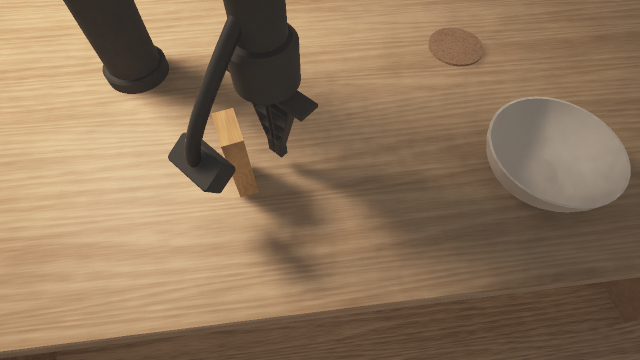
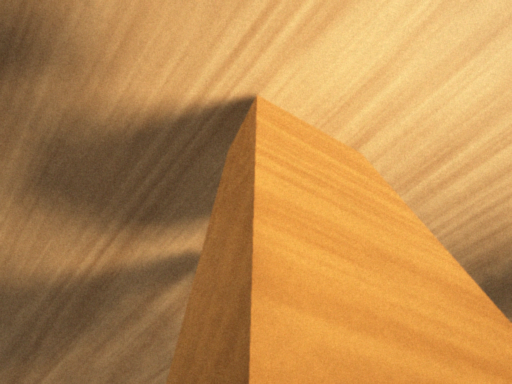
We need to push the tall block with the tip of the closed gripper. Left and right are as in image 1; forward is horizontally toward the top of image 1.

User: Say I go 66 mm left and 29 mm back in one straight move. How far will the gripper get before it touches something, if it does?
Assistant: About 24 mm
